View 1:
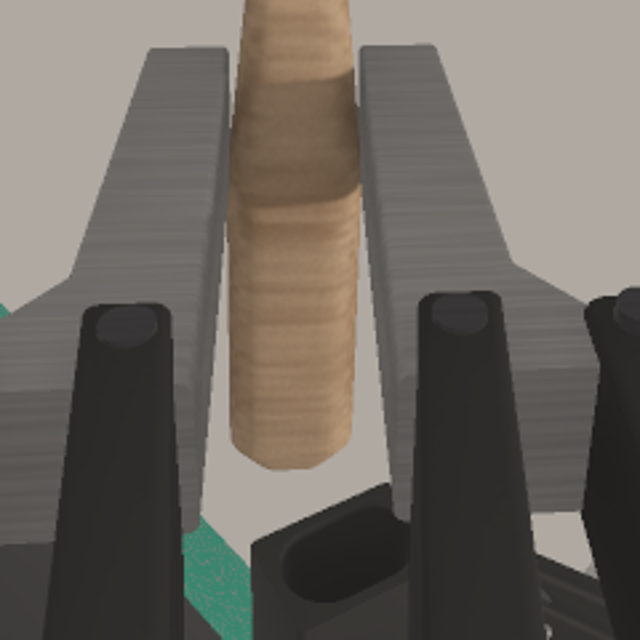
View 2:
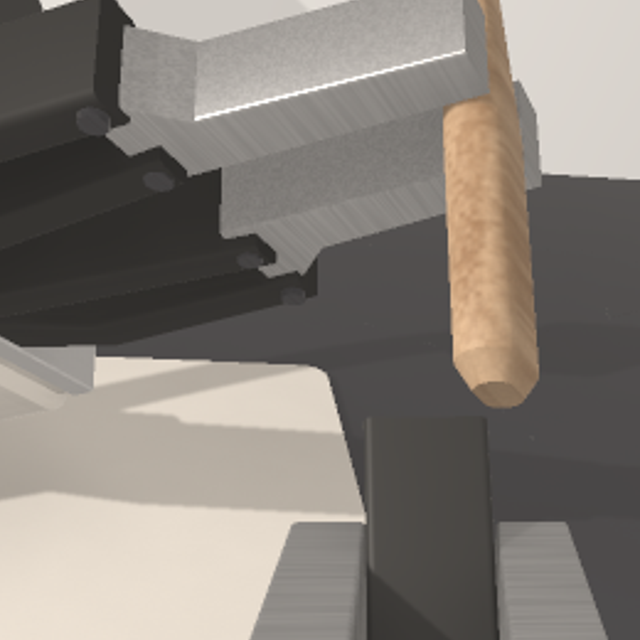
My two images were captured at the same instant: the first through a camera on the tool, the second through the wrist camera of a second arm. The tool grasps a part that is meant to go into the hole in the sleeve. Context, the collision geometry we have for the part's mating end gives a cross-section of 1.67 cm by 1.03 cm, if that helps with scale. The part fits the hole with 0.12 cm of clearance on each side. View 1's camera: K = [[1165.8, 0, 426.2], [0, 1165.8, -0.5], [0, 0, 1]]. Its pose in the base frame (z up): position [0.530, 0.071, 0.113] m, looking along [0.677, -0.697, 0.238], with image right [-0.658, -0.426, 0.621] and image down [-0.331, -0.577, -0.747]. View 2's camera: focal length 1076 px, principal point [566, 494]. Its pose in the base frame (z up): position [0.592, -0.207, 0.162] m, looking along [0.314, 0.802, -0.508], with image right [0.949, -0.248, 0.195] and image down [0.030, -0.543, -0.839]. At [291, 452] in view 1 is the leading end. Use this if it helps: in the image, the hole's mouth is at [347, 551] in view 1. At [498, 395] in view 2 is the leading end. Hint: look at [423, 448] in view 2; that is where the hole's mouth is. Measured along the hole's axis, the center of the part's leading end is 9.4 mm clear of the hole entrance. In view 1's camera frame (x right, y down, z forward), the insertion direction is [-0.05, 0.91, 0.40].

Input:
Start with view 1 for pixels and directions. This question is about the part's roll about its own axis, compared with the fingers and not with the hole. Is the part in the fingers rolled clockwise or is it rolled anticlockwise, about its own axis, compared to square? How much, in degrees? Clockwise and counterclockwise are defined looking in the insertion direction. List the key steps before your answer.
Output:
Across its leading end, its midline runs from [255, 454] to [327, 451]
Square in the fingers, that would run from [255, 454] to [327, 451]
So it's rolled about 0°
=> 0°
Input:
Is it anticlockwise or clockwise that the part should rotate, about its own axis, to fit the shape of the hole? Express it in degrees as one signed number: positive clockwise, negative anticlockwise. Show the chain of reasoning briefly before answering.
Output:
Across its leading end, its midline runs from [255, 454] to [327, 451]
Matched to the hole, that would run from [258, 466] to [323, 439]
So it's rolled about 26° clockwise
=> -26
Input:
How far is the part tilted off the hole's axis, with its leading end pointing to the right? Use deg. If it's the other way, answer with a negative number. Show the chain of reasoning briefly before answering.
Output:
Leading end at [291, 452]
50 mm back along its center line: [295, 140]
If it were straight, that would be at [291, 141]
The difference has a component of 3.8 px to the right
At about 8.25 px/mm, that's 3.8 / 8.25 = 0.5 mm
Its tail end leans asin(0.5 / 50) = 1° that way, so its leading end points to the left
=> -1
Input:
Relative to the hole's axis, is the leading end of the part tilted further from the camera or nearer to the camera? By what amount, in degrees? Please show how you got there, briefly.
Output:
Leading end at [291, 452]
50 mm back along its center line: [295, 140]
If it were straight, that would be at [291, 141]
The difference has a component of 1.0 px further from the camera
At about 4.23 px/mm, that's 1.0 / 4.23 = 0.2 mm
Its tail end leans asin(0.2 / 50) = 0° that way
=> 0°
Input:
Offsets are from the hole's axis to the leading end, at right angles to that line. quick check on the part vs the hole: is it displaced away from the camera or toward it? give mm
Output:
away from the camera, 8.6 mm
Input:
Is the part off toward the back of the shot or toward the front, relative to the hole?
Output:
Toward the back
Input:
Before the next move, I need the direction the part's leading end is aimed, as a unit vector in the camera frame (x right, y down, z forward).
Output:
[-0.06, 0.92, 0.40]
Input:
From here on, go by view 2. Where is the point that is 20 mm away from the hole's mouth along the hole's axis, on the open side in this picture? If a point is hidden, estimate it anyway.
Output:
[419, 320]
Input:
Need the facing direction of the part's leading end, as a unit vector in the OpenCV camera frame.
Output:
[0.07, 0.95, -0.31]
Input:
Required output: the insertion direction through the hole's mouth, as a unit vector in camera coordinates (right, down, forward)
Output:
[0.08, 0.94, -0.32]
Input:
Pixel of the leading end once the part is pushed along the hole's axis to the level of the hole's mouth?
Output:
[502, 455]
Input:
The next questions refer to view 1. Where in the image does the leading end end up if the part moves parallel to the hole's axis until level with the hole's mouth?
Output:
[291, 502]
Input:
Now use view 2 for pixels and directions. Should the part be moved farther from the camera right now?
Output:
No
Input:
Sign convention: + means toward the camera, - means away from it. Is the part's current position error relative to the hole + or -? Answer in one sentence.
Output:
The error is -.
